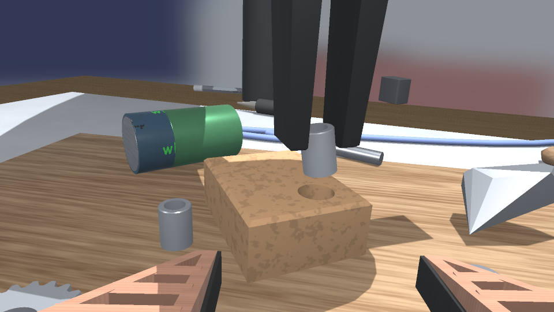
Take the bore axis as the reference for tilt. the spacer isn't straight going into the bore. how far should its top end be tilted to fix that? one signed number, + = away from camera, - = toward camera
+4°
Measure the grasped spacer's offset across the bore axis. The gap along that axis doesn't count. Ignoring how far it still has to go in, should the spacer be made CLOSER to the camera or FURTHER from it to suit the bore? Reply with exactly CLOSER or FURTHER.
FURTHER
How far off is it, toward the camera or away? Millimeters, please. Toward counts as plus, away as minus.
+2.2 mm
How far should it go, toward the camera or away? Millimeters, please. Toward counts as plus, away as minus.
-2.2 mm
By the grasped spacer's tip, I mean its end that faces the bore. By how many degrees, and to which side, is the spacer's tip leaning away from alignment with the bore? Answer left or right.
9 degrees, right
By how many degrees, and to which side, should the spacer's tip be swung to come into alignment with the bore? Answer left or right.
9 degrees, left
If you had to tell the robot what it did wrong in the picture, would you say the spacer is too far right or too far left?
I'd say it's too far right.
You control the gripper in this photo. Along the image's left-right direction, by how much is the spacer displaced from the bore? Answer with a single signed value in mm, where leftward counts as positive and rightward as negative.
-0.8 mm
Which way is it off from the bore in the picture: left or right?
Right
